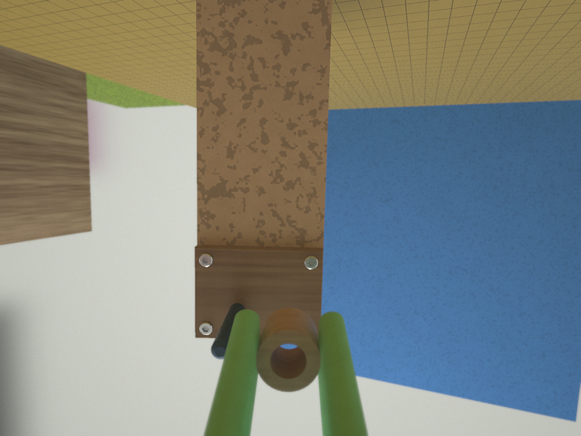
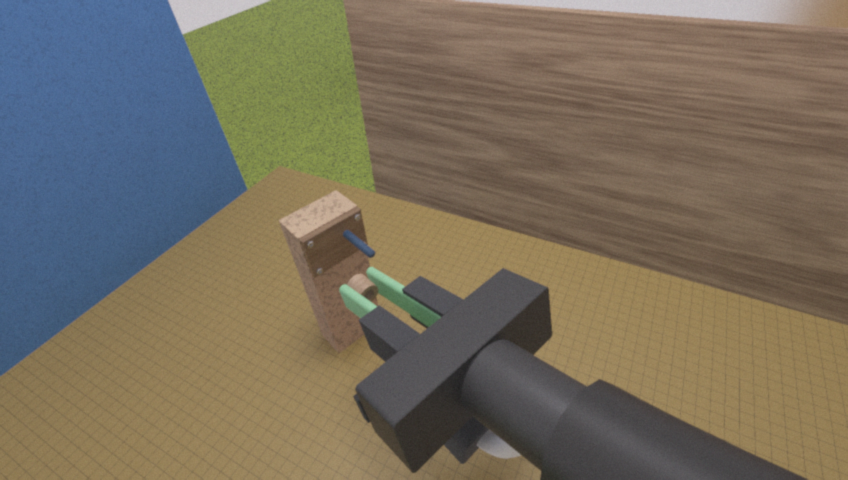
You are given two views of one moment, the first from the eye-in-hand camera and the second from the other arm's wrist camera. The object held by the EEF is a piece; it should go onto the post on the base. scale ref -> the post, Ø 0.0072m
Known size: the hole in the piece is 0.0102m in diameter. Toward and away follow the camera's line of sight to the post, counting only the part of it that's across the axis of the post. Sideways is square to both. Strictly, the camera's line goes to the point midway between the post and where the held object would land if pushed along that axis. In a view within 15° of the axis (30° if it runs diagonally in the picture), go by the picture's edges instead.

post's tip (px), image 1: [220, 352]
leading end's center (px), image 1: [289, 334]
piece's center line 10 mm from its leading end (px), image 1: [288, 348]
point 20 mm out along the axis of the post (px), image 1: [205, 385]
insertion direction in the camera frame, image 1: [-0.01, -0.11, 0.99]
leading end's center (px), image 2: [355, 283]
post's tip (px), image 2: [373, 255]
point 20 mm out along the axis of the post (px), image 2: [388, 268]
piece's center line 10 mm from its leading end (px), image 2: [363, 290]
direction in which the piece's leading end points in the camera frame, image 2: [-0.67, -0.47, 0.57]
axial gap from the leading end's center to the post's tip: 0.62 cm
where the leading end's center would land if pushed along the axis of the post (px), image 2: [351, 279]
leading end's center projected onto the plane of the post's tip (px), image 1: [289, 326]

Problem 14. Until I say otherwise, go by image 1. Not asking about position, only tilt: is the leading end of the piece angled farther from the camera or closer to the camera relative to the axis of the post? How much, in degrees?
0°

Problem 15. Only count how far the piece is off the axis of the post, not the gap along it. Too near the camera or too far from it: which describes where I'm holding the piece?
Too near the camera.

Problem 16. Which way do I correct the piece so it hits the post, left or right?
left

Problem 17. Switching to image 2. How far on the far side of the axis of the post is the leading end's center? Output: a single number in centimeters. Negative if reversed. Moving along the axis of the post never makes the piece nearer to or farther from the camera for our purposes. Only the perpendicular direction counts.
-0.08

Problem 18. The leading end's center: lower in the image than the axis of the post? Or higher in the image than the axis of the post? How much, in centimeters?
2.57 cm lower

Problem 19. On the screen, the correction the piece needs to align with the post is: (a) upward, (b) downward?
(a) upward
